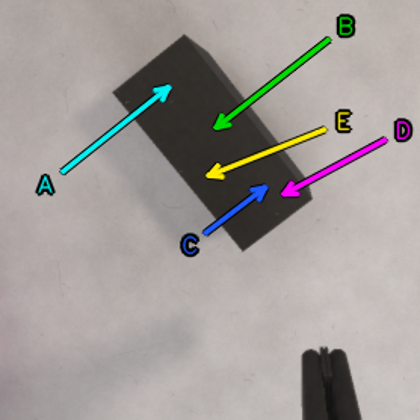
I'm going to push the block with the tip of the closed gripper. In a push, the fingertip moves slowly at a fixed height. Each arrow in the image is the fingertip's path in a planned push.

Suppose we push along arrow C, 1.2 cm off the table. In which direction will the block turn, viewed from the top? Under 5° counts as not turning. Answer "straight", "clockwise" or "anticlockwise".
anticlockwise
